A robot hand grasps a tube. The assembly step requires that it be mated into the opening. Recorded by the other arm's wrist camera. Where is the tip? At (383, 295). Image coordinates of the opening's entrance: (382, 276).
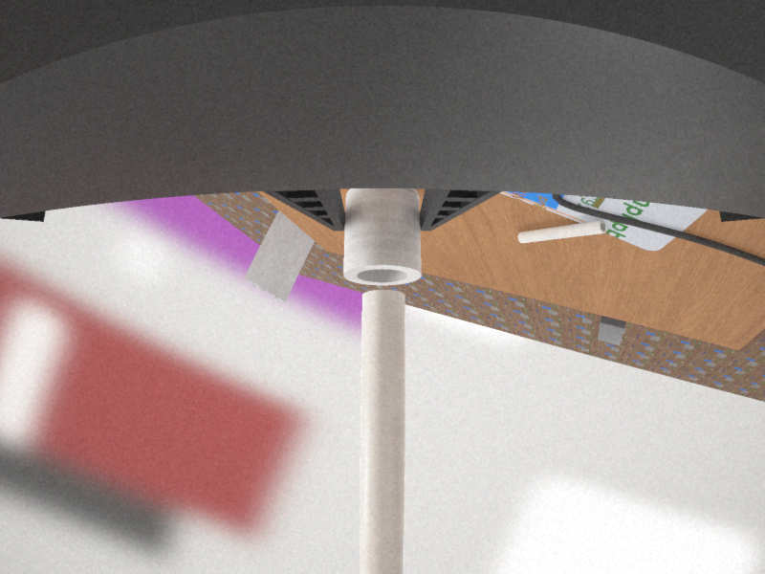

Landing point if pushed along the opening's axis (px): (383, 279)
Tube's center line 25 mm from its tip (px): (383, 381)
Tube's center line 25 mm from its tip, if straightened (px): (383, 381)
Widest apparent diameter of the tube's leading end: 42 px
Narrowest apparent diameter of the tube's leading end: 11 px
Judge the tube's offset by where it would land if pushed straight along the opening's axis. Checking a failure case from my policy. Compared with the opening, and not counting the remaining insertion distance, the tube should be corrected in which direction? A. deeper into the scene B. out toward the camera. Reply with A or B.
B
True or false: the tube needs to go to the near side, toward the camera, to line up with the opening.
True
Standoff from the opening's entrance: 5.0 mm
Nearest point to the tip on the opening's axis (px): (382, 293)
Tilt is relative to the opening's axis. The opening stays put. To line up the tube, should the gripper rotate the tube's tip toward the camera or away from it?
Rotate the tip 3° toward the camera.
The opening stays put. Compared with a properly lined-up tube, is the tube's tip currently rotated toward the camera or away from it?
The tip is rotated 3° away from the camera.
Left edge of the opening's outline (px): (356, 276)
